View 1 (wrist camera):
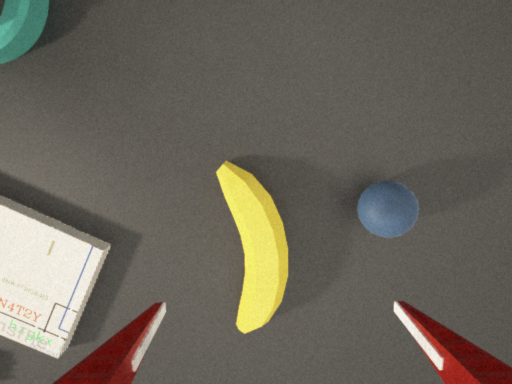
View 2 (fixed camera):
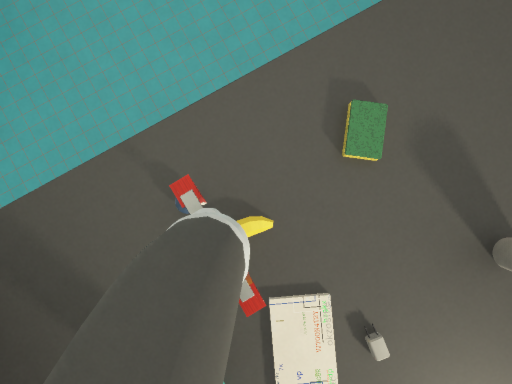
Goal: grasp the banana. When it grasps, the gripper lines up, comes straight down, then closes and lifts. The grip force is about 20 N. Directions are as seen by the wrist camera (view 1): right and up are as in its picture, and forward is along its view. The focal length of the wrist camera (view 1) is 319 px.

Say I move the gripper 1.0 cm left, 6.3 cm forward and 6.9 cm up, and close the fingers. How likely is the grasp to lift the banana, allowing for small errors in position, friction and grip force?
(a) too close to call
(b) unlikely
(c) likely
b

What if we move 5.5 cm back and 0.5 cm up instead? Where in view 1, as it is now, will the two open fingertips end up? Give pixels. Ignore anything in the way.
(113, 358) and (474, 357)

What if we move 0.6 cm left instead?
(153, 307) and (381, 305)

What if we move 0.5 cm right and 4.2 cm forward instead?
(194, 281) and (372, 280)
